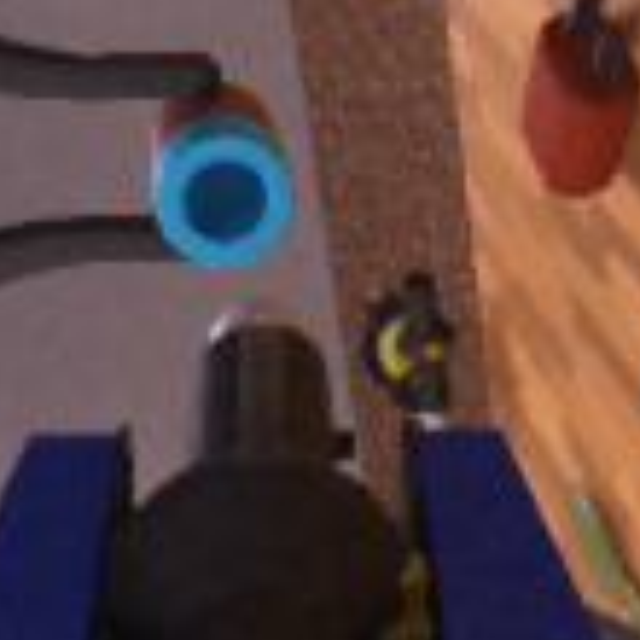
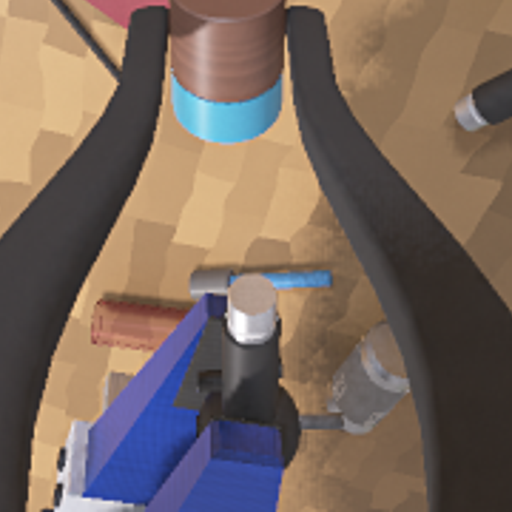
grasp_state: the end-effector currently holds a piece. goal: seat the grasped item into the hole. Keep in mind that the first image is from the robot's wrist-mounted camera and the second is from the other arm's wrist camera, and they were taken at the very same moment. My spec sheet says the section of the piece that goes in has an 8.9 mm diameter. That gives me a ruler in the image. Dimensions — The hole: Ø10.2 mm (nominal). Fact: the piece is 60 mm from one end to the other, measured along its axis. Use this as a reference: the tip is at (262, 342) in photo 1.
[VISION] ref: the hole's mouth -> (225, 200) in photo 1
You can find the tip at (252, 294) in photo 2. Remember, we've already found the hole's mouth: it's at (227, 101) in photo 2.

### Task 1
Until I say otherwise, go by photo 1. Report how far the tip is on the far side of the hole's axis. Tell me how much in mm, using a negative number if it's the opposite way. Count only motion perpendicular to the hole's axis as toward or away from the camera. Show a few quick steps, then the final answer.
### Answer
Photo 1: tip at (262, 342), hole at (225, 200)
Photo 2: tip at (252, 294), hole at (227, 101)
Let g be the gap along the axis, d the offset away from photo 1's camera, and s the offset to the right in photo 1
s ≈ 0.7 mm
In photo 1 it looks 12.6 mm out along the axis: 0.34 g + 0.94 d - 0.01 s = 12.6
In photo 2 it looks 32.9 mm out along the axis: 0.68 g - 0.11 d - 0.72 s = 32.9
Solving: g = 48.5 mm, d = -4.1 mm
Answer: -4.1
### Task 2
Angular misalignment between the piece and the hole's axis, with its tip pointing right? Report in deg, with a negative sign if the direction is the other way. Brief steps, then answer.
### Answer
Tip at (262, 342)
30 mm back along its center line: (260, 542)
If it were straight, that would be at (303, 537)
The difference has a component of 43.9 px left
At about 15.01 px/mm, that's 43.9 / 15.01 = 2.9 mm
Its rear end leans asin(2.9 / 30) = 6° that way, so its tip points right
Answer: 6
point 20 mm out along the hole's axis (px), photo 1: (238, 265)
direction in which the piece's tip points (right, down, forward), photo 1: [-0.05, -0.18, 0.98]
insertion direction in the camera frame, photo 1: [-0.15, -0.17, 0.97]
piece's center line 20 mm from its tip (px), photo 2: (250, 368)
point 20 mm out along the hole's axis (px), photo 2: (227, 188)
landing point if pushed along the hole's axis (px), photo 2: (256, 101)
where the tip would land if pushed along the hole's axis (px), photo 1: (224, 165)
